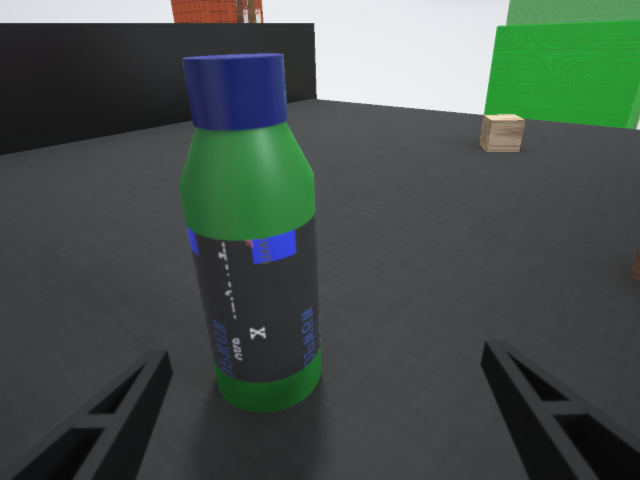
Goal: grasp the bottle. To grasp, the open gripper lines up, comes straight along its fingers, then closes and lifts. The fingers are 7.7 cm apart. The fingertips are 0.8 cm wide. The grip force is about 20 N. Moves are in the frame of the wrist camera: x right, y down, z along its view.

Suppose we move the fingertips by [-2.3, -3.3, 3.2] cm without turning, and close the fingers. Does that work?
Yes

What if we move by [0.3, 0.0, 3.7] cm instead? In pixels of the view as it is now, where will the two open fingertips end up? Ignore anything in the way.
[220, 328] and [446, 321]

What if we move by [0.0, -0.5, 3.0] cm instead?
[204, 317] and [445, 310]

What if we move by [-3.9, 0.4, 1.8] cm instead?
[60, 355] and [324, 348]
